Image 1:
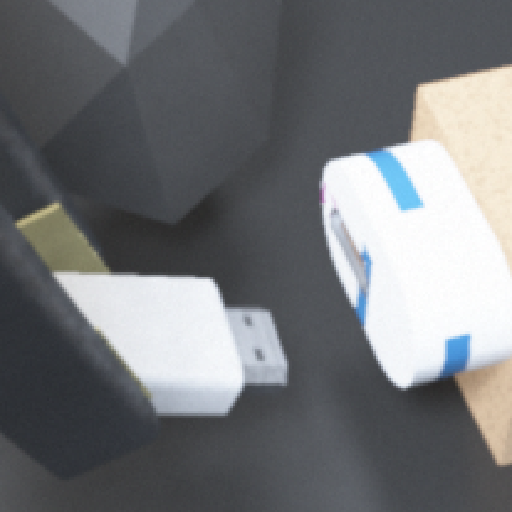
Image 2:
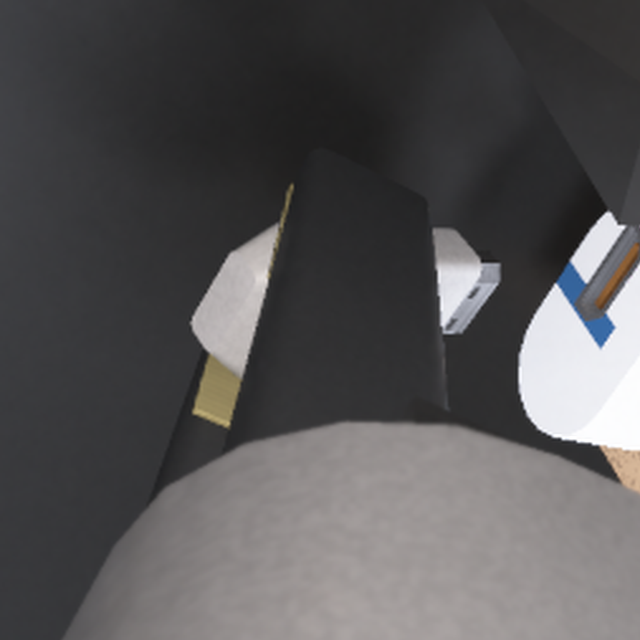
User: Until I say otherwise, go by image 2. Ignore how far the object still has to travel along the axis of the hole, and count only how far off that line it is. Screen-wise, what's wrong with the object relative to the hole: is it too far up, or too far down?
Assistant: It's too far down on the screen.
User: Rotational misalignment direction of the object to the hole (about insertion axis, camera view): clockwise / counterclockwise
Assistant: clockwise
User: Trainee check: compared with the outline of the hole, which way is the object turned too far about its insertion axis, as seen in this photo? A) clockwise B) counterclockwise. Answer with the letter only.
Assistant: A
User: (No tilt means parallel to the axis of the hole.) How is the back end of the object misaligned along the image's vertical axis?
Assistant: Tilted down
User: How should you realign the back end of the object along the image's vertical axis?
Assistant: Tilt it up
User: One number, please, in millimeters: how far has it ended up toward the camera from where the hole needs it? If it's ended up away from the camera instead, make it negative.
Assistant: -10 mm
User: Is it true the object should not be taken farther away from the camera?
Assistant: Yes
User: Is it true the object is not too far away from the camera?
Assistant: No
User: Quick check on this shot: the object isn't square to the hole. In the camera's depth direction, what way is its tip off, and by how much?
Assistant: Away from the camera, 18.6°
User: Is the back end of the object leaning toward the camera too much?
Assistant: Yes
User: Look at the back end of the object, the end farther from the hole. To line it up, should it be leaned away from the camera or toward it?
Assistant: Away
